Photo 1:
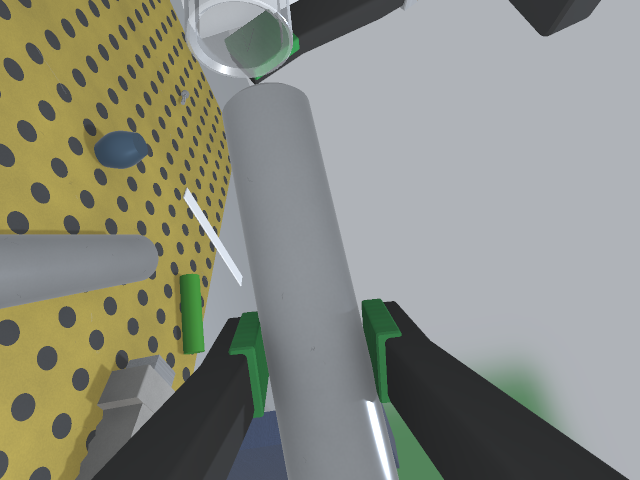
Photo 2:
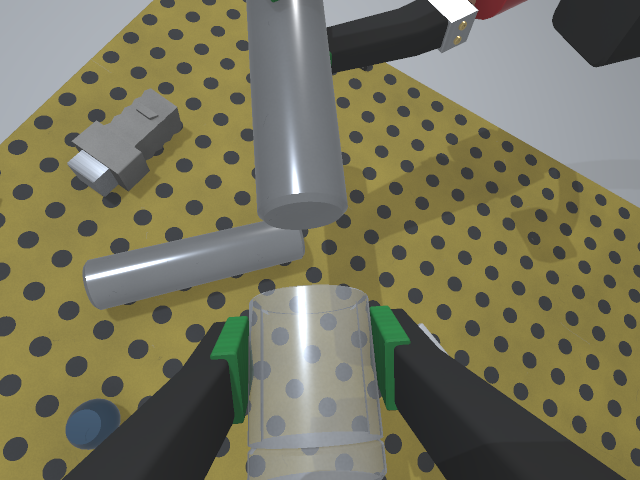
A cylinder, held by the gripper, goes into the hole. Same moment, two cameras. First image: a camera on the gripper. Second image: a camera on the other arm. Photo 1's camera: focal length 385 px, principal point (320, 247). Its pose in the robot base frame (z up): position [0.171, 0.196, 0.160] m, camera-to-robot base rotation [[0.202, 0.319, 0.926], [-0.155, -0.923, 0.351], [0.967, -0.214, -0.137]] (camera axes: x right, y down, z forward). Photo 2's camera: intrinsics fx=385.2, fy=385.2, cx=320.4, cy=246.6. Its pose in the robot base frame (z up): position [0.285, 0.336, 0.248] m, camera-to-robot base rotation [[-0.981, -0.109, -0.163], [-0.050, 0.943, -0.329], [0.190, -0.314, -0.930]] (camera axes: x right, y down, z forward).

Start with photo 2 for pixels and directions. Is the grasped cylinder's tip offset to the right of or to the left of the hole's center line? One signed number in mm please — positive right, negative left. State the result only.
0
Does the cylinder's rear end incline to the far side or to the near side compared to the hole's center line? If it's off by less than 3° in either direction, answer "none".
Near side
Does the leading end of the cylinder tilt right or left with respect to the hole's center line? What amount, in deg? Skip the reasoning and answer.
Right, 2°
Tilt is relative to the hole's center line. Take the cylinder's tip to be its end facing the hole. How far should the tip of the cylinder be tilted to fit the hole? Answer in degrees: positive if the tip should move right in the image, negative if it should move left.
-2°
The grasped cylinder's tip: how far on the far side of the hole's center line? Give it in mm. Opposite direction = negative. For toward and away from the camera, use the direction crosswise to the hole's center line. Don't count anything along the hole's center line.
-7
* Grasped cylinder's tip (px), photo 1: (265, 107)
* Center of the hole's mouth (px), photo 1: (240, 43)
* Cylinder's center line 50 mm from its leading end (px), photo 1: (295, 250)
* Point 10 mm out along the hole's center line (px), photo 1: (242, 67)
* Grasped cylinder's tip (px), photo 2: (303, 217)
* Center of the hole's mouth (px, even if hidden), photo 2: (309, 301)
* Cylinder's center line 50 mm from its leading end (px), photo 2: (292, 85)
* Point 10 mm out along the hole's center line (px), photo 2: (307, 271)
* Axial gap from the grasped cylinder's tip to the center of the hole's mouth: 26 mm
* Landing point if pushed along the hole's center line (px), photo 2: (307, 295)
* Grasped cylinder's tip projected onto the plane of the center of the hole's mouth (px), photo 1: (260, 42)
